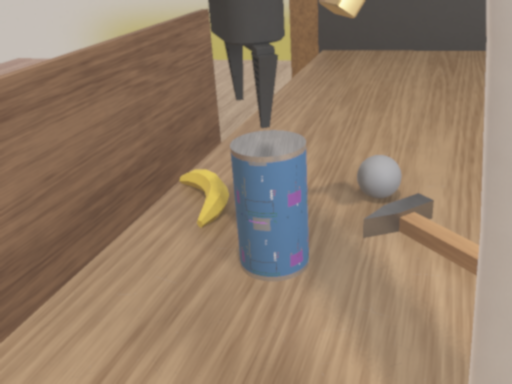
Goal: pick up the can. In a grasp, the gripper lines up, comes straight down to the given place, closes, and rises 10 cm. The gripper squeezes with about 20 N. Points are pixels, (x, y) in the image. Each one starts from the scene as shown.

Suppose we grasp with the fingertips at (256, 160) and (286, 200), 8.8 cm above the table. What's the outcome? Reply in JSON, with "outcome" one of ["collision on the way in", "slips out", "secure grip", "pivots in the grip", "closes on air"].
{"outcome": "secure grip"}

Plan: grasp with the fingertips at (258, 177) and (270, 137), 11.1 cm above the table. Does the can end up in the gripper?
Yes

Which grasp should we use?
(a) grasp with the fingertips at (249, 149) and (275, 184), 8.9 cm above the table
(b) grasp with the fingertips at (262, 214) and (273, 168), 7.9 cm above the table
(b)

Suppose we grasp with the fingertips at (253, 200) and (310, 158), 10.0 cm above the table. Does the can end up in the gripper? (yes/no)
no

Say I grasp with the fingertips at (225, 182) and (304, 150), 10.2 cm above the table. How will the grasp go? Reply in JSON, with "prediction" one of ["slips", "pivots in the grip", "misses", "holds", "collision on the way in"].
{"prediction": "holds"}

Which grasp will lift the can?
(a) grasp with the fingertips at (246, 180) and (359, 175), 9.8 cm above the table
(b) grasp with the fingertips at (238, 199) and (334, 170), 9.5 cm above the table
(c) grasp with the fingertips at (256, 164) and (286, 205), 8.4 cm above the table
(c)

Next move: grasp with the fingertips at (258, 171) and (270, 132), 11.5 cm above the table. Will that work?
Yes
